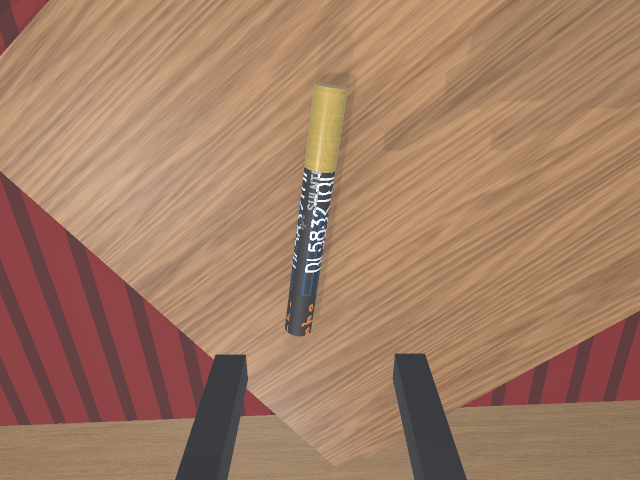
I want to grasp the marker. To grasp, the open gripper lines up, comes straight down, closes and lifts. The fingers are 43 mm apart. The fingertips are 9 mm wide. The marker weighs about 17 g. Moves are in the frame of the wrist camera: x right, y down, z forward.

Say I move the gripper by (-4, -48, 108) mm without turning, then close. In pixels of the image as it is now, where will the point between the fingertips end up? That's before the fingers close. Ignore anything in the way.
(313, 217)

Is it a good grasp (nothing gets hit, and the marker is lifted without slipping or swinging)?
Yes

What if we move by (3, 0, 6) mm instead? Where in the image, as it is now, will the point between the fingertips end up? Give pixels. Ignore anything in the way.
(330, 357)

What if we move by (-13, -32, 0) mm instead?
(275, 253)
